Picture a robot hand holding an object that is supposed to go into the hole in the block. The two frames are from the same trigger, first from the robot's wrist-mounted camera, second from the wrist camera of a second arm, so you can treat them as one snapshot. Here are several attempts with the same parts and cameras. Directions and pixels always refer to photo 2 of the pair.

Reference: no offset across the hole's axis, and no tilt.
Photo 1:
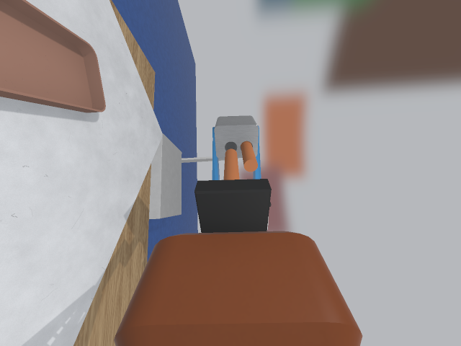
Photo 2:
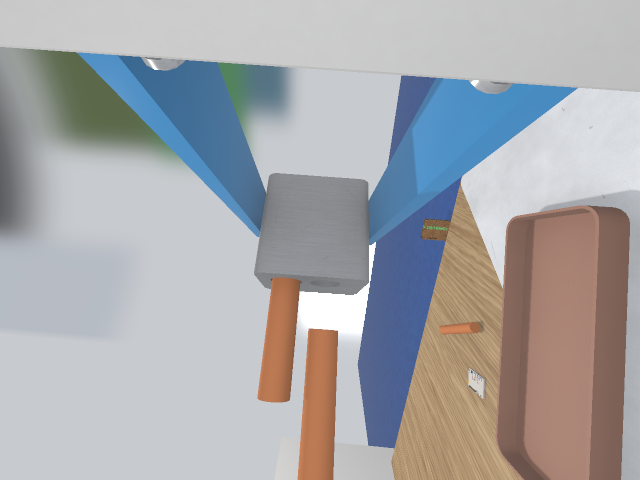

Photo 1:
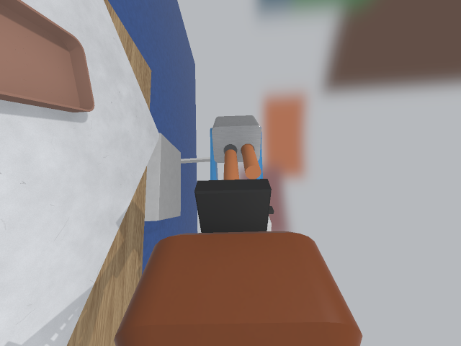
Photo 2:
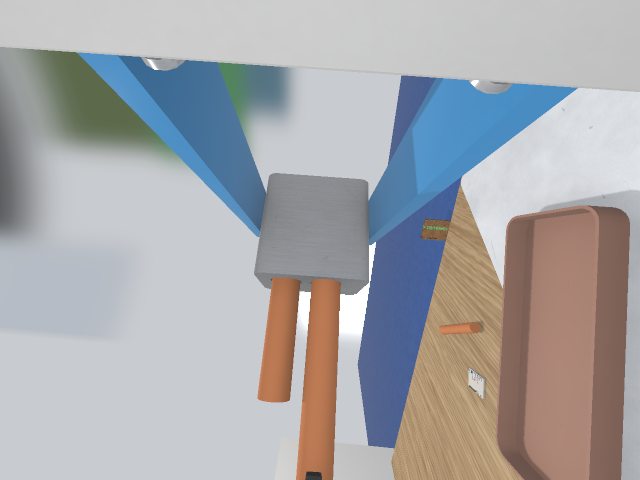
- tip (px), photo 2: (326, 282)
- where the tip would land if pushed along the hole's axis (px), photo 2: (326, 281)
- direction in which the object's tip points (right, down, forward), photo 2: [0.08, -0.93, 0.35]
